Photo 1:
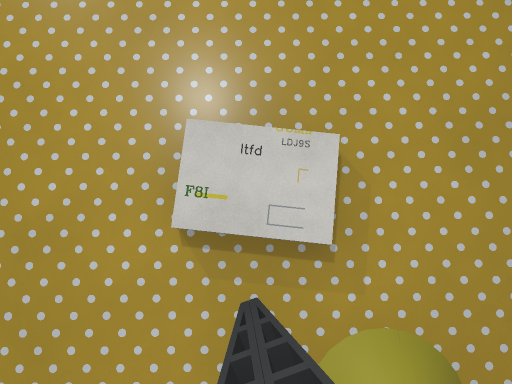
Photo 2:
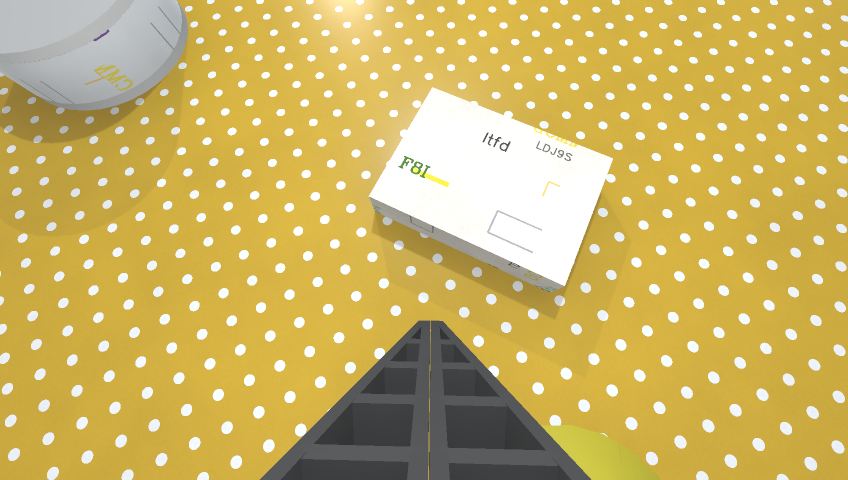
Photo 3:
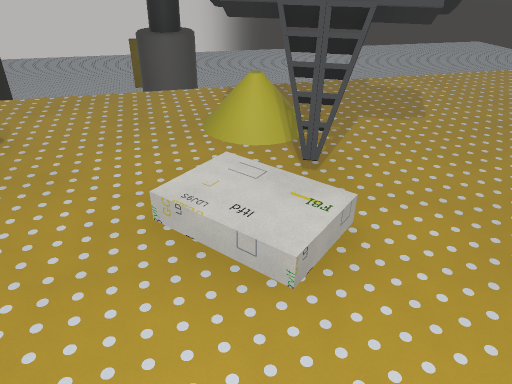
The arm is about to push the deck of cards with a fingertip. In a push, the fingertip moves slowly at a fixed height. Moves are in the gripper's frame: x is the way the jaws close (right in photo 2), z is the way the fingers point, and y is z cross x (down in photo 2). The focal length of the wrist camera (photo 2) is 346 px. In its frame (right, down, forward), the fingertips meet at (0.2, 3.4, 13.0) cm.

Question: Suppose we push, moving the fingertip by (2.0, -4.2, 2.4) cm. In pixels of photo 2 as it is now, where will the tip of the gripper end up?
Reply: (479, 211)

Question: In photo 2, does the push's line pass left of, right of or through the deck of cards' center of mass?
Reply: Through it

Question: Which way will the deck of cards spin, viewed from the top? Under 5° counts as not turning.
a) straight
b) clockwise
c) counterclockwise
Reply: a

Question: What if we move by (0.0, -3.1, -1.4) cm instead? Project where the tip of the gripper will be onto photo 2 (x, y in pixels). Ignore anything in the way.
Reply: (431, 262)

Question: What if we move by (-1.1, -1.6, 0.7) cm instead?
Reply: (401, 285)
